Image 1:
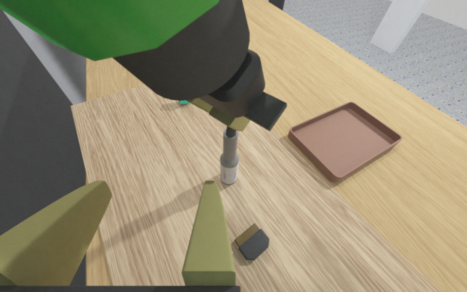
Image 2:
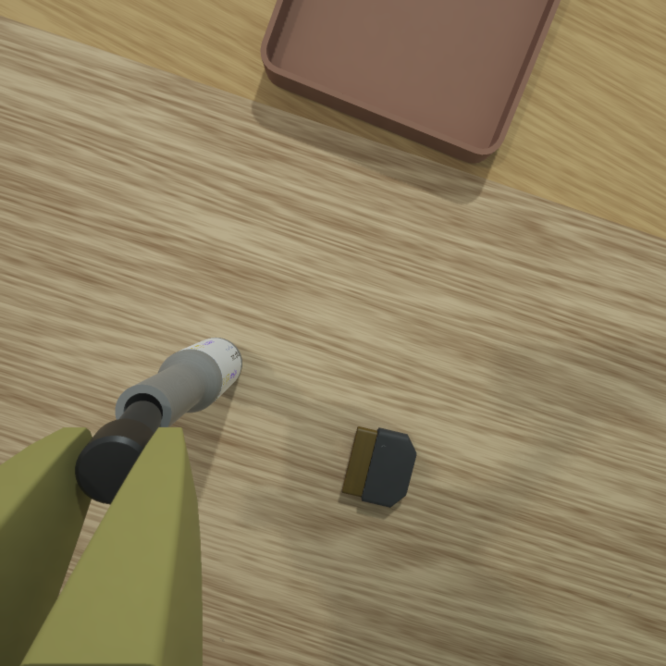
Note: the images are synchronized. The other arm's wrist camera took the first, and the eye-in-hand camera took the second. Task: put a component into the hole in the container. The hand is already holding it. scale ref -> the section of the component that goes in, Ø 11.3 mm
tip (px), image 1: (230, 132)
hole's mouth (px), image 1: (230, 133)
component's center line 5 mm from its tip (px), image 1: (231, 130)
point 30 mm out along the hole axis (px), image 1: (231, 112)
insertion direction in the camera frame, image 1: [-0.05, 0.63, 0.78]
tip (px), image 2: (142, 418)
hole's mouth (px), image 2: (143, 412)
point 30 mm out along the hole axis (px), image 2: (97, 442)
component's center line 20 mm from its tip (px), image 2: (129, 441)
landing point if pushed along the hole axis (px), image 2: (145, 416)
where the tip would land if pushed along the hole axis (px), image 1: (230, 134)
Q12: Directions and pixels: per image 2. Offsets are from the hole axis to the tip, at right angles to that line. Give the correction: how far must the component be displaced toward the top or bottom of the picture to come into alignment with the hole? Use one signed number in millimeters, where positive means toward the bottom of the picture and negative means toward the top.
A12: -1.2 mm
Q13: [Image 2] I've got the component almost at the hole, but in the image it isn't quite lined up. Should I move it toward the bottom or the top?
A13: top
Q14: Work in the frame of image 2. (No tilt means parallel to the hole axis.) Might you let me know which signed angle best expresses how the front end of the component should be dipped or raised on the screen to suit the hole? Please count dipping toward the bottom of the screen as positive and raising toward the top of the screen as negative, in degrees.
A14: +3°
